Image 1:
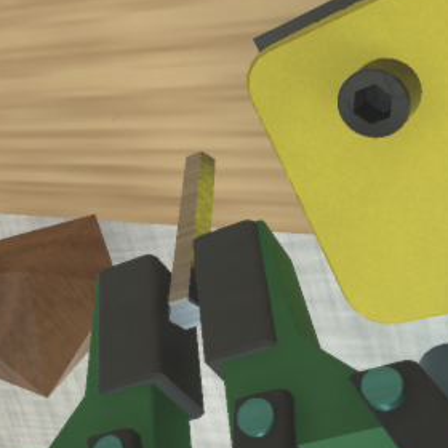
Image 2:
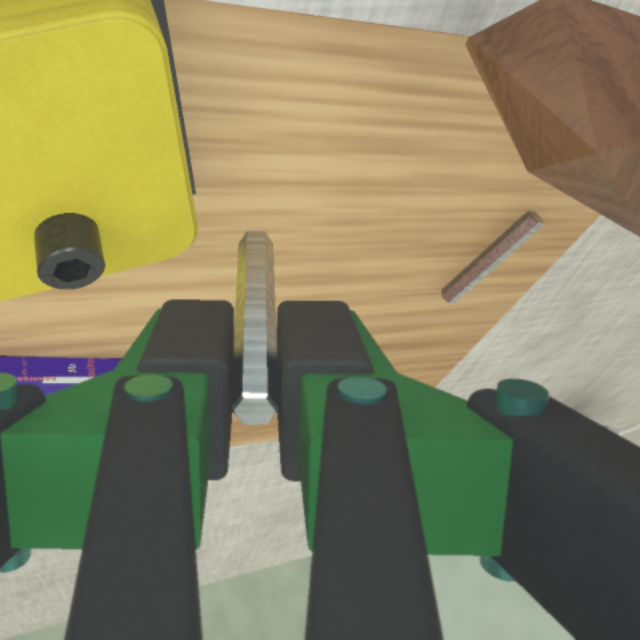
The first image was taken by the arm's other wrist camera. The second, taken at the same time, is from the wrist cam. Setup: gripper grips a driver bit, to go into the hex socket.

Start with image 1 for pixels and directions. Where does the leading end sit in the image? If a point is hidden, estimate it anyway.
[200, 164]

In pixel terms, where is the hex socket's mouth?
[372, 104]

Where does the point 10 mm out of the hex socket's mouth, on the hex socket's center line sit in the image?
[355, 120]

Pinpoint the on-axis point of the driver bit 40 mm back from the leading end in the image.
[187, 306]

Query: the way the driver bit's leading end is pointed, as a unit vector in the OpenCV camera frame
[0.15, -0.52, 0.84]

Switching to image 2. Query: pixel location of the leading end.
[255, 242]

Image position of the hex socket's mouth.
[71, 270]

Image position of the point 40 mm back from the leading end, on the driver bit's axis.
[254, 400]

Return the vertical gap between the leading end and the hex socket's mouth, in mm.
2.7 mm

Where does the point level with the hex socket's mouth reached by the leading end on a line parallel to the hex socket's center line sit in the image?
[251, 231]

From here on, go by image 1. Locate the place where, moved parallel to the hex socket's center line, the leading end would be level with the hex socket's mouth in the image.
[206, 159]

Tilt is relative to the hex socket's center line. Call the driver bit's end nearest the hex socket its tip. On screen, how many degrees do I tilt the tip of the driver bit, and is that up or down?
9.8°, down

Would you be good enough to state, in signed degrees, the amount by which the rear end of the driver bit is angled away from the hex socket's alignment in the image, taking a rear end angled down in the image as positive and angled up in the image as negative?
+9.8°

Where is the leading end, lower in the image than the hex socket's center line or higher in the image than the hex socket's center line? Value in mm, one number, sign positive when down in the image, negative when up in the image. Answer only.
16.1

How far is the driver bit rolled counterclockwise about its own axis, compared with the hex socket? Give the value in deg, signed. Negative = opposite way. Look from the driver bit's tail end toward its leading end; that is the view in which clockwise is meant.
-5.5

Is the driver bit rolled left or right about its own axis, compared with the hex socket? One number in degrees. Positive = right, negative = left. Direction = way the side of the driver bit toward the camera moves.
5.5

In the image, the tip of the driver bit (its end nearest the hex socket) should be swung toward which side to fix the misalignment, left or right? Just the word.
right

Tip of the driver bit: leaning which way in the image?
Left

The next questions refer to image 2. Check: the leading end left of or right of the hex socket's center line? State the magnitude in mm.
Right, 33.5 mm

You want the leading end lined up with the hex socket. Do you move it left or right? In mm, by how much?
Left, 33.5 mm
